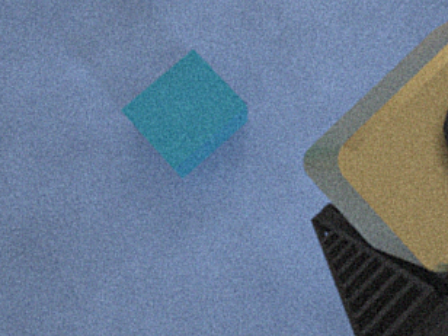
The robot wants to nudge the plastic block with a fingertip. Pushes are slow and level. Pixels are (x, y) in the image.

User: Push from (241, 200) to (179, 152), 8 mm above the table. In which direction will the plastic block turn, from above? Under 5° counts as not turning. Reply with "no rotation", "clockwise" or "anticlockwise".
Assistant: clockwise

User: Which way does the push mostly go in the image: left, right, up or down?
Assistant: left
